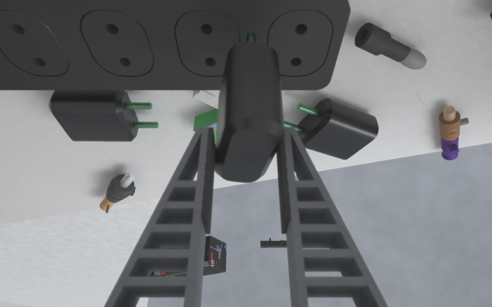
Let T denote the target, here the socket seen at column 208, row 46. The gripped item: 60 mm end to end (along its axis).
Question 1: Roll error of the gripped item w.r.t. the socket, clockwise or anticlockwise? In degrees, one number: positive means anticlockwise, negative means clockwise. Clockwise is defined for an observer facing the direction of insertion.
-12
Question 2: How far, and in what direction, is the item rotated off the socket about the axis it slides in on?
12 degrees clockwise
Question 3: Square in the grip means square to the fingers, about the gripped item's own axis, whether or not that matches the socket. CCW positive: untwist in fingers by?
+12°
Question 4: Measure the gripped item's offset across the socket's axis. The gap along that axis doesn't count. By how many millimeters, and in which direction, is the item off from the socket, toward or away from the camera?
3.9 mm toward the camera
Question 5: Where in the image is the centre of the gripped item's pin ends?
(246, 53)
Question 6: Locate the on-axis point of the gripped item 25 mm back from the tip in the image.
(246, 91)
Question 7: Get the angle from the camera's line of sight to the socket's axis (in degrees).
37
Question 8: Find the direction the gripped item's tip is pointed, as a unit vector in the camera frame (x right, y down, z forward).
[0.00, -0.82, 0.57]
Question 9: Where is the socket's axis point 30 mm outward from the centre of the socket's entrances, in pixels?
(204, 90)
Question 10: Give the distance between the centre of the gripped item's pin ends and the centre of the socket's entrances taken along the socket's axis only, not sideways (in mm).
7.8
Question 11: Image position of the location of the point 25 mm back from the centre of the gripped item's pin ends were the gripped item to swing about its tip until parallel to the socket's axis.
(246, 91)
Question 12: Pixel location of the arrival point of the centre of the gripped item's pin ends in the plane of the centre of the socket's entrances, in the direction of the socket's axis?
(246, 42)
